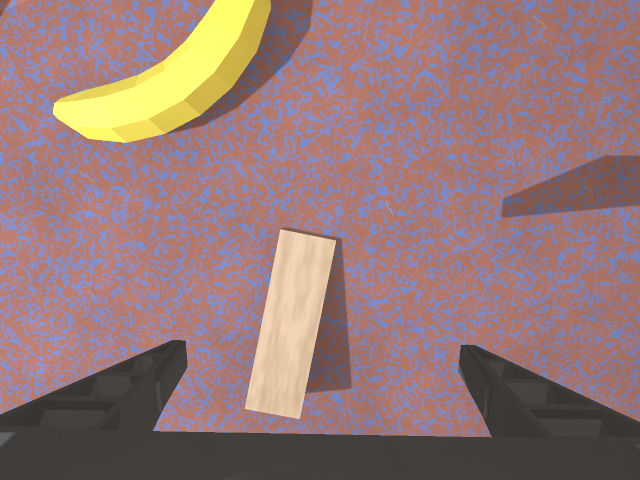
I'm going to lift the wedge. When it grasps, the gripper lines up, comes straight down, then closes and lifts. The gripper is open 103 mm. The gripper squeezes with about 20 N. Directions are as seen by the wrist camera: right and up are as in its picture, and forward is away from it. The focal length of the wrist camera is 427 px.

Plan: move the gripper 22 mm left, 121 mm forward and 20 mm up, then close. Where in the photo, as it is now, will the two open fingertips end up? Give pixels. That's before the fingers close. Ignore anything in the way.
[210, 275] and [366, 277]

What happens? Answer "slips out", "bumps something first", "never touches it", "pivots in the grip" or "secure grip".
secure grip
